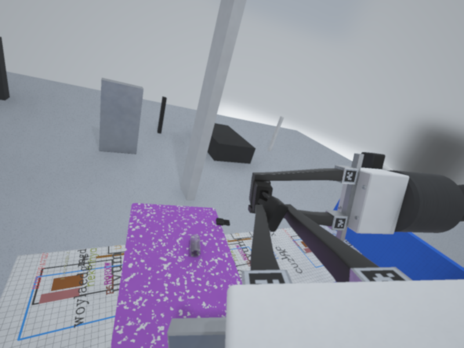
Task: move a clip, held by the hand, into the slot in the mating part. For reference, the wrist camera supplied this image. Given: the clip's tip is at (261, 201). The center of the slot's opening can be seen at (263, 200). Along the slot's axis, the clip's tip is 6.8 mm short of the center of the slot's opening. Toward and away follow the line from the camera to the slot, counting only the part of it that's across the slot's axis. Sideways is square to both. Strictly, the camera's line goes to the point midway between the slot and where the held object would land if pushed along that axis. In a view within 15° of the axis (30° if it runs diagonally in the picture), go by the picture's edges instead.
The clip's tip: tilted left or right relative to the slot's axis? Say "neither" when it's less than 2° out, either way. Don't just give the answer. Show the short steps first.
Tip at (261, 201)
30 mm back along its center line: (273, 214)
If it were straight, that would be at (266, 213)
The difference has a component of 6.1 px right
At about 1.29 px/mm, that's 6.1 / 1.29 = 4.7 mm
Its back end leans asin(4.7 / 30) = 9° that way, so its tip points left
Answer: Left

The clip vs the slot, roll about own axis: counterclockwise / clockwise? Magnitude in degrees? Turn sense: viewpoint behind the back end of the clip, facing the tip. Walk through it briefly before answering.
Across its tip, its midline runs from (257, 209) to (266, 193)
Matched to the slot, that would run from (260, 210) to (263, 192)
So it's rolled about 22° clockwise
Answer: 22° clockwise

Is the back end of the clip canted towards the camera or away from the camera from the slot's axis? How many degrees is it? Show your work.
Tip at (261, 201)
30 mm back along its center line: (273, 214)
If it were straight, that would be at (266, 213)
The difference has a component of 3.0 px away from the camera
At about 1.21 px/mm, that's 3.0 / 1.21 = 2.5 mm
Its back end leans asin(2.5 / 30) = 5° that way, so its tip points towards the camera
Answer: 5° away

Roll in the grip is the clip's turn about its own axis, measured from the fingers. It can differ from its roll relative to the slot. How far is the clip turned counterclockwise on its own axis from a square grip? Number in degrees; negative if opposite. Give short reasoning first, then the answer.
Across its tip, its midline runs from (257, 209) to (266, 193)
Square in the fingers, that would run from (261, 210) to (261, 192)
So it's rolled about 29° clockwise
Answer: -29

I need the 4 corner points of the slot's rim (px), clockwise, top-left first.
(260, 189), (268, 190), (266, 210), (257, 209)

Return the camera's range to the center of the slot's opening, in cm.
21.2 cm

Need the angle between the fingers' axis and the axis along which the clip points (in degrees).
10

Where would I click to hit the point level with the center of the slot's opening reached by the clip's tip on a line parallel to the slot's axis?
(260, 199)

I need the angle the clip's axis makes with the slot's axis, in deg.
10
